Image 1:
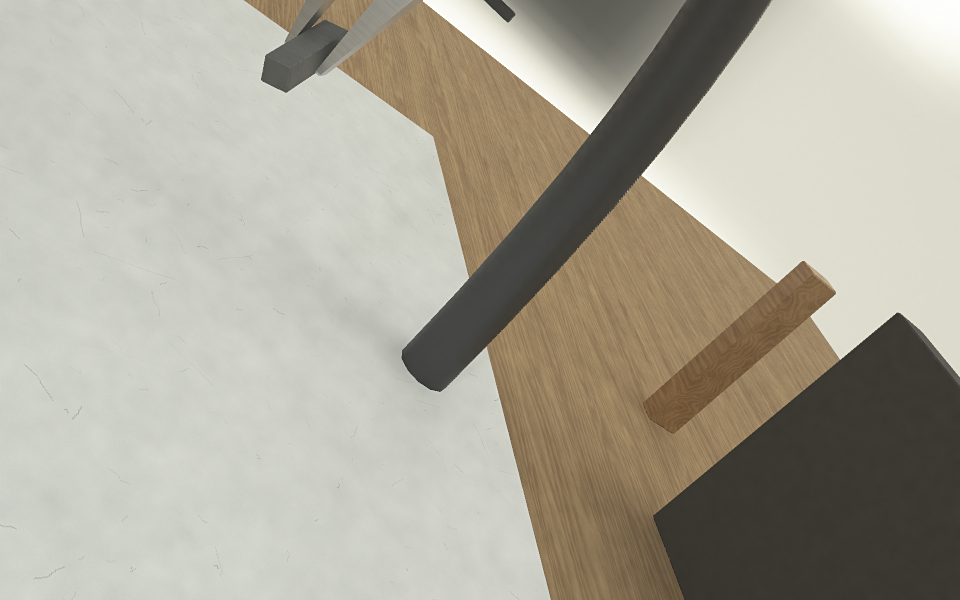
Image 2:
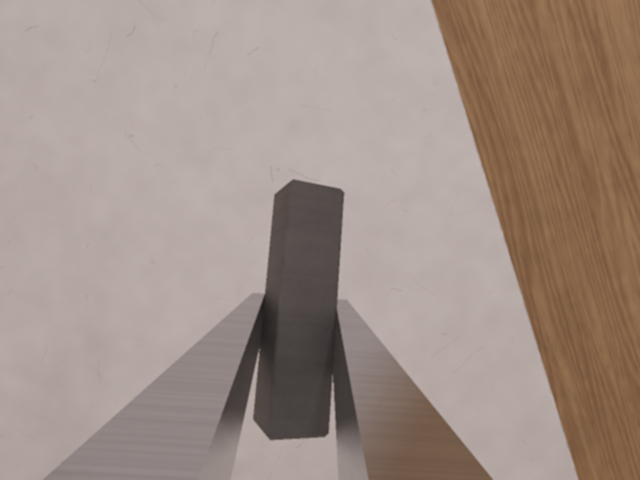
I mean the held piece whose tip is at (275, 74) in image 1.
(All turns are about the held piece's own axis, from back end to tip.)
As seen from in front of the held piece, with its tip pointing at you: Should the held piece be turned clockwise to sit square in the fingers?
yes
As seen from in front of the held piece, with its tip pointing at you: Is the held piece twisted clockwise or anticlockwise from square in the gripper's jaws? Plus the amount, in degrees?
20° anticlockwise
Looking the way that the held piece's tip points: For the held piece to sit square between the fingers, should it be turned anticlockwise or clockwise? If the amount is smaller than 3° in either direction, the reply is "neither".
anticlockwise
